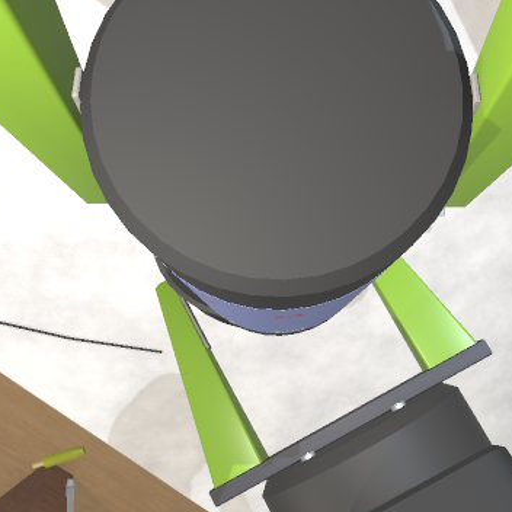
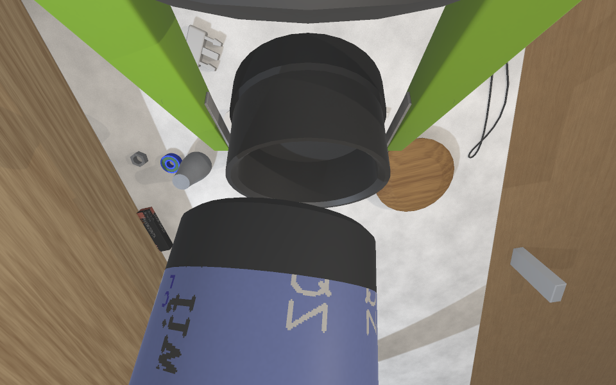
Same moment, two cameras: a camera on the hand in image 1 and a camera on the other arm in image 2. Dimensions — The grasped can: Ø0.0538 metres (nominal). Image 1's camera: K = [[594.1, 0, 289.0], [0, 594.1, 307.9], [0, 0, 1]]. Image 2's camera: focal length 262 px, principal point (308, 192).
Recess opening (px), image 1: (238, 226)
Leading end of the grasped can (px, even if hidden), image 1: (277, 246)
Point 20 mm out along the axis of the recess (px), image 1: (228, 211)
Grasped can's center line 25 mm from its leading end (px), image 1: (277, 226)
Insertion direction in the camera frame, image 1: [0.08, 0.10, 0.99]
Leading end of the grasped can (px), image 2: (281, 232)
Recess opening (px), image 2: (307, 183)
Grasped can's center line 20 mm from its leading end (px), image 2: (270, 306)
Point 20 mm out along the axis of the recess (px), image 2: (307, 233)
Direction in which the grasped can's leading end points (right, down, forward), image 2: [0.09, -0.90, 0.42]
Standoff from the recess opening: 24.2 mm
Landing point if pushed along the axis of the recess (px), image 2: (283, 160)
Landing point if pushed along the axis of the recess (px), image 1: (284, 260)

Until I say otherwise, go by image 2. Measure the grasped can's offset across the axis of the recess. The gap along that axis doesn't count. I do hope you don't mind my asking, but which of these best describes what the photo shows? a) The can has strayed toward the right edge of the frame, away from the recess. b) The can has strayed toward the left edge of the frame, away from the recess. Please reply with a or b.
b

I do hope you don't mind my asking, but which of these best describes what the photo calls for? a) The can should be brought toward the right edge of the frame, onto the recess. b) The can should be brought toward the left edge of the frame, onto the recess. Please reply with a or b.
a

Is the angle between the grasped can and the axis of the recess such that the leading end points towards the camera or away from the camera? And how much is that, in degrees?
2° away

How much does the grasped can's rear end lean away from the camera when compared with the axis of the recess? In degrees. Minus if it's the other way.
-2

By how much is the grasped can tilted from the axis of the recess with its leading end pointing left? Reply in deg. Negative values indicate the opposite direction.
-5

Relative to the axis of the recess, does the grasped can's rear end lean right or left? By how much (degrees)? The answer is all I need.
5° left

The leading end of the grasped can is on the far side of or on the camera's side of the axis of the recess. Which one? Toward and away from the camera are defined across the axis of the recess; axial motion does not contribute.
Camera's side

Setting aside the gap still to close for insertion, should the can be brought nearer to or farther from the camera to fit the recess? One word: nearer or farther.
farther
